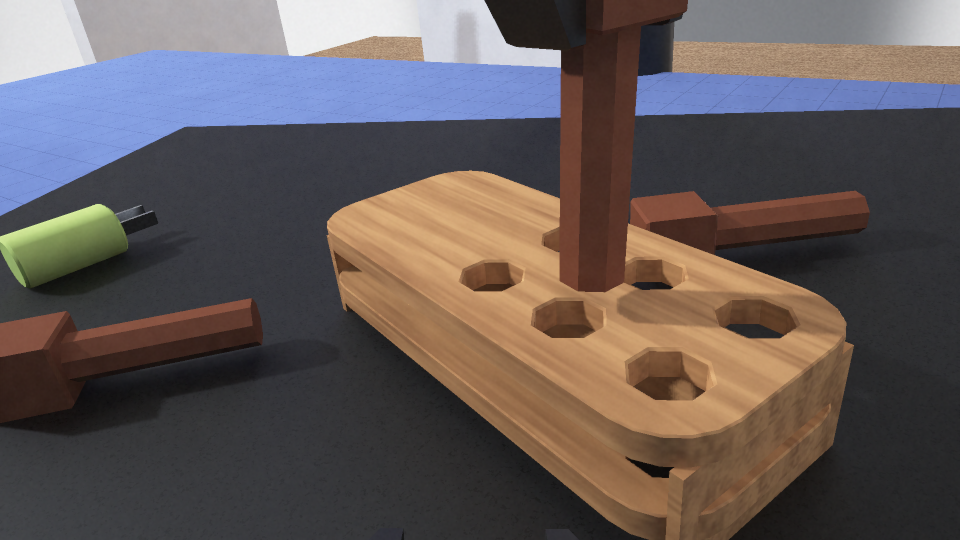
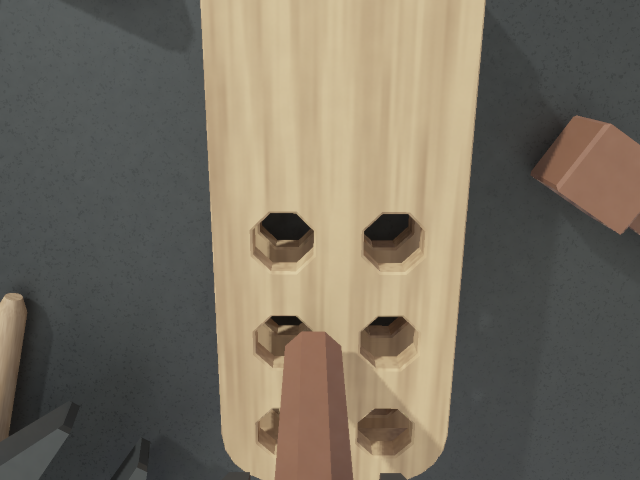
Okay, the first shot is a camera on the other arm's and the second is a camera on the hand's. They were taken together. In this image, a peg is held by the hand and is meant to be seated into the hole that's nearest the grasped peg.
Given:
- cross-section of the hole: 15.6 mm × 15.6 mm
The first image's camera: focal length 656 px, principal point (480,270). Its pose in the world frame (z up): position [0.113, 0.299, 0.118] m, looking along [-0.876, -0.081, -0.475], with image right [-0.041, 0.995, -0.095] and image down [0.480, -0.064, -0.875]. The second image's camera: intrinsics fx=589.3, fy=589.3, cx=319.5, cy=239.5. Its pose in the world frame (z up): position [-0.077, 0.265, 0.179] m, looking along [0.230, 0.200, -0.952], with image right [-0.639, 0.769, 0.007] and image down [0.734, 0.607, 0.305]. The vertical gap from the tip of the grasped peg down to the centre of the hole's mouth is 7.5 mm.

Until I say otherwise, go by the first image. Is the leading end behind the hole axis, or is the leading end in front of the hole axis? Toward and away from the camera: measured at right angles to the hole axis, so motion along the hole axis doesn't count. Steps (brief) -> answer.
The first image: leading end at (591,274), hole at (568,316)
The second image: leading end at (313,356), hole at (284,343)
Let g be the gap along the axis, d the offset away from the first image's camera, and s the offset to the right in the first image
s ≈ 5.4 mm
In the first image it looks 9.4 mm out along the axis: 0.84 g + 0.54 d - 0.01 s = 9.4
In the second image it looks 2.4 mm out along the axis: 0.47 g - 0.7 d + 0.54 s = 2.4
Solving: g = 7.5 mm, d = 5.8 mm
So: Behind
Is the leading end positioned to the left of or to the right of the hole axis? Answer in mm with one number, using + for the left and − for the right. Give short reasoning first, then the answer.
Leading end at (591,274), hole at (568,316)
Gap along the axis ≈ 7.5 mm
Pushed straight in, it lands at (591,303)
Its miss has a component of 23.5 px to the right
Scale that way ≈ 4.39 px/mm
Offset = 23.5 / 4.39 = 5.4 mm
So: -5.4
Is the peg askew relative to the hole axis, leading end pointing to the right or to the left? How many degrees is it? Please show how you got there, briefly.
Leading end at (591,274)
50 mm back along its center line: (599,49)
If it were straight, that would be at (587,47)
The difference has a component of 11.7 px to the right
At about 5.34 px/mm, that's 11.7 / 5.34 = 2.2 mm
Its rear end leans asin(2.2 / 50) = 3° that way, so its leading end points to the left
So: 3° left
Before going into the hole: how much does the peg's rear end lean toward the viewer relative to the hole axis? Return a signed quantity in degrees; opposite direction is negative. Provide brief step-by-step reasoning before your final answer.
If it were straight, the peg would be seen about 61° from end-on
It's seen about 59° from end-on
Its rear end leans 61 - 59 = 2° toward the viewer, so its leading end points away from the viewer
So: 2
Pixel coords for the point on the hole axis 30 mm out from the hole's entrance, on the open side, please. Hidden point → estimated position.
(564,193)
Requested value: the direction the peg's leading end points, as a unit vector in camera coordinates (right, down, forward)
[0.06, 0.86, 0.51]
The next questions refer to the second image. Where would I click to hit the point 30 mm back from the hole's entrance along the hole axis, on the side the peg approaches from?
(277,407)
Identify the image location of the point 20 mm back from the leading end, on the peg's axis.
(313,404)
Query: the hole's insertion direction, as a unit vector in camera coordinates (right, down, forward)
[-0.01, -0.30, 0.95]
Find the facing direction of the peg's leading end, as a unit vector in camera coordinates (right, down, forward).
[-0.01, -0.36, 0.93]
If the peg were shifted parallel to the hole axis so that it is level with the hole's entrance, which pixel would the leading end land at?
(313,342)
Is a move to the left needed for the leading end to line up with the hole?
Yes
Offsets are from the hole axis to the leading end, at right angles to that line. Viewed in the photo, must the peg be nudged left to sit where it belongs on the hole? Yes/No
Yes
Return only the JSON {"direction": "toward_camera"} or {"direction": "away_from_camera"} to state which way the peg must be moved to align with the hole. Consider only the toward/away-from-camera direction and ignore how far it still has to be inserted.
{"direction": "away_from_camera"}
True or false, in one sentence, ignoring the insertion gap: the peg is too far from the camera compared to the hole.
False, it is not too far from the camera.
